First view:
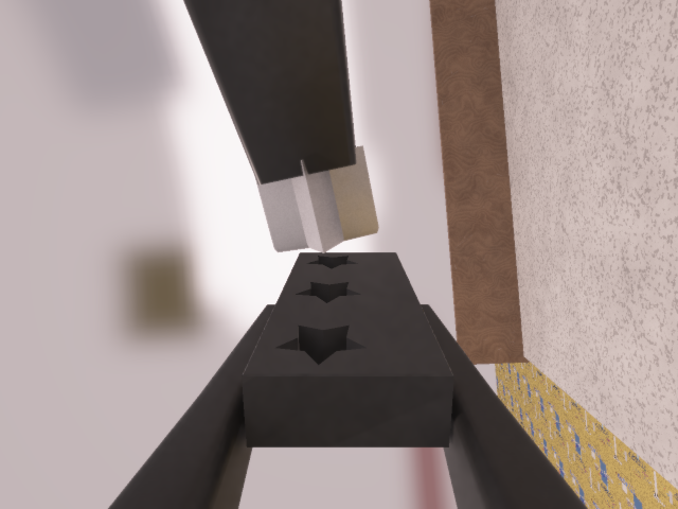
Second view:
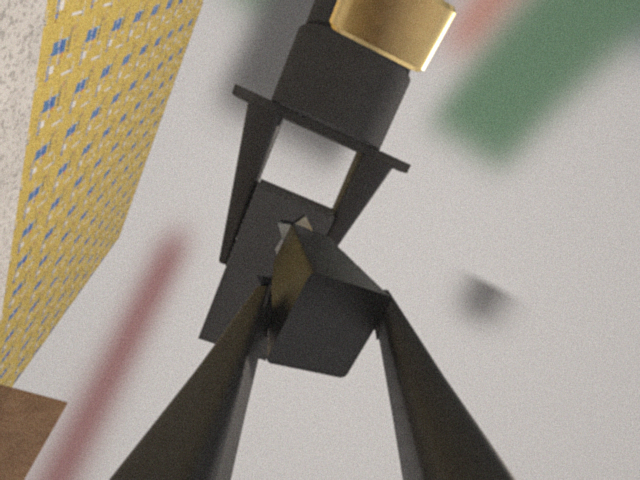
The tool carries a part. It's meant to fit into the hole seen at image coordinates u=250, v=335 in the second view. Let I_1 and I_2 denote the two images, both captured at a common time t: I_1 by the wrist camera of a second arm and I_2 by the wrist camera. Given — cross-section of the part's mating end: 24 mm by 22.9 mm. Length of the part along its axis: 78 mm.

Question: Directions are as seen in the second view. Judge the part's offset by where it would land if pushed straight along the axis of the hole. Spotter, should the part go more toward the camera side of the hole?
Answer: No
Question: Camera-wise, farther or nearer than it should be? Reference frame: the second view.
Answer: Nearer
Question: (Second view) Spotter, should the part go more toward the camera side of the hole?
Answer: No
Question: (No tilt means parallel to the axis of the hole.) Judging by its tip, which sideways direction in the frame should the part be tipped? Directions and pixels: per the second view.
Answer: Right
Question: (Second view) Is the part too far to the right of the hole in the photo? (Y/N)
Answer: Y
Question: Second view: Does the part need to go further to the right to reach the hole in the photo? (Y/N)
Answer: N
